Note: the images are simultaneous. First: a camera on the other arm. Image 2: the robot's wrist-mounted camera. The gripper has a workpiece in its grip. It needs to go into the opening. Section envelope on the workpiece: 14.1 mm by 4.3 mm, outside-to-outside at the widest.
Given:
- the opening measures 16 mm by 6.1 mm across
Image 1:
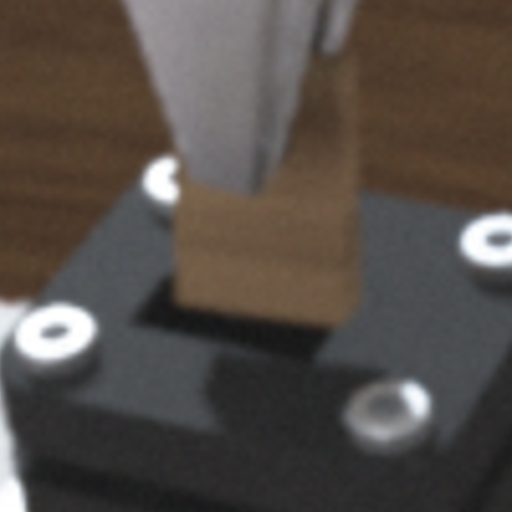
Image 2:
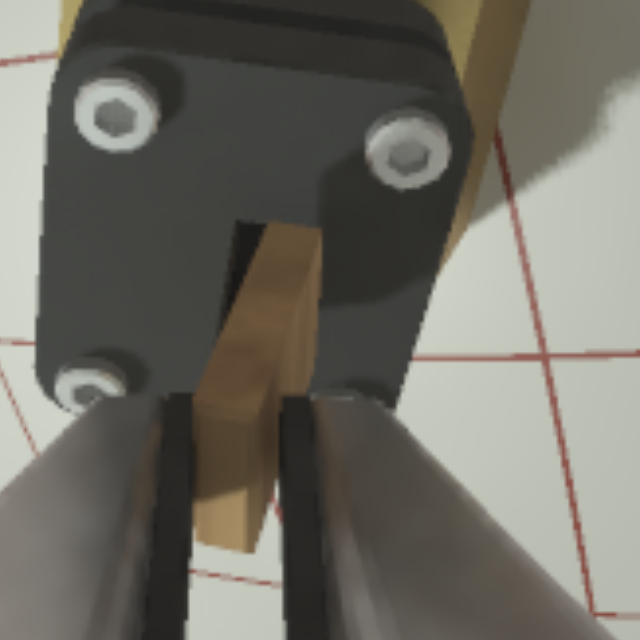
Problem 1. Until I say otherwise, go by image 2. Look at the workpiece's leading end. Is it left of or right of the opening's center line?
Right
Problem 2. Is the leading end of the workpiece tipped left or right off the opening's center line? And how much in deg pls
Right, 12.7°
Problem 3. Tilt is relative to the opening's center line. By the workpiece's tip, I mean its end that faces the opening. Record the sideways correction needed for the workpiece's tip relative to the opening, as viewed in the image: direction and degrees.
Left, 12.7°
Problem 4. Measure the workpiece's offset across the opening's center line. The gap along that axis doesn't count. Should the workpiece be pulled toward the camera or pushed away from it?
pushed
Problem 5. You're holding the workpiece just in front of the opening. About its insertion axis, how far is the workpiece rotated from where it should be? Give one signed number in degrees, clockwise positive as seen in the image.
-7.4°
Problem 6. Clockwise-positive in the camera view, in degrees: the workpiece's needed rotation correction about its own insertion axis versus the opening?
7.4°
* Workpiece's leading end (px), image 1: (268, 309)
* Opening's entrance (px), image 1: (237, 317)
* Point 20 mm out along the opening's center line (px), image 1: (207, 113)
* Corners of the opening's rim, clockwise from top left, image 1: (168, 277), (342, 314), (309, 359), (134, 320)
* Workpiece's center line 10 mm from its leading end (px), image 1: (266, 193)
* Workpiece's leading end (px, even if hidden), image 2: (294, 293)
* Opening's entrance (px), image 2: (264, 303)
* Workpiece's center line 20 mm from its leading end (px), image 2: (229, 467)
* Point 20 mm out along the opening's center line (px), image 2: (260, 480)
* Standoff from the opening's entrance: 3.2 mm
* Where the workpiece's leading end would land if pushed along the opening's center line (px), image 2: (293, 268)
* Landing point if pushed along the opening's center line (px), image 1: (273, 341)
